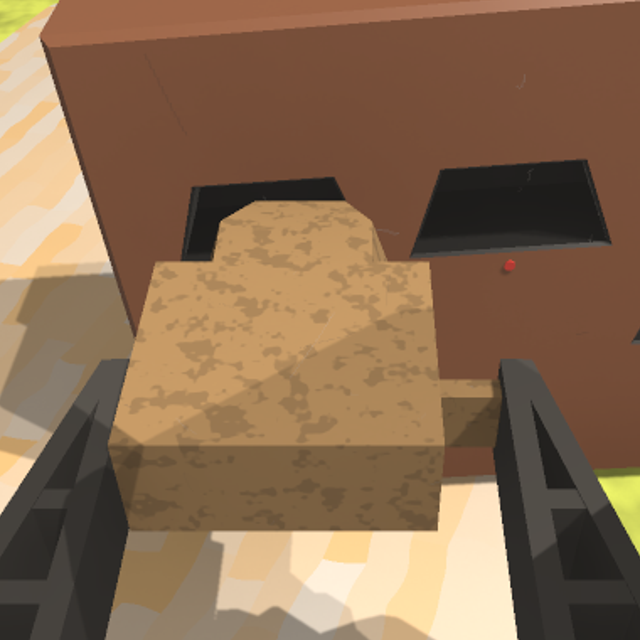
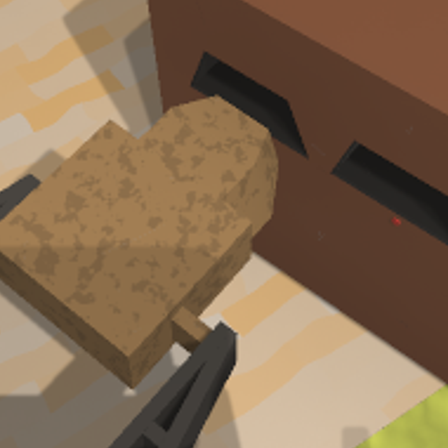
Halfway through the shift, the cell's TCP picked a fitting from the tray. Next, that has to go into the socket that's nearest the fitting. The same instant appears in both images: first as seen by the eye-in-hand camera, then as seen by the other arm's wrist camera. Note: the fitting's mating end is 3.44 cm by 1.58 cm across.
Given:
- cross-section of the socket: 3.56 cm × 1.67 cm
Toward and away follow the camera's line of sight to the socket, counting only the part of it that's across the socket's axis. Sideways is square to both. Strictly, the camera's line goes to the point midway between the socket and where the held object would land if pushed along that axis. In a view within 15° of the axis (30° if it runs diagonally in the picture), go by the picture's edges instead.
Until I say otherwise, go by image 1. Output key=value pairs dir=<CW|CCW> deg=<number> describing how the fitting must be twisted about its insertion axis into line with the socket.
dir=CCW deg=4.5

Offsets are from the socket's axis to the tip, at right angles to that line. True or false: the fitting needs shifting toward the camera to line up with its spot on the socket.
False

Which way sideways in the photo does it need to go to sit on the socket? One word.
left

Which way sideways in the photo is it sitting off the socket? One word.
right
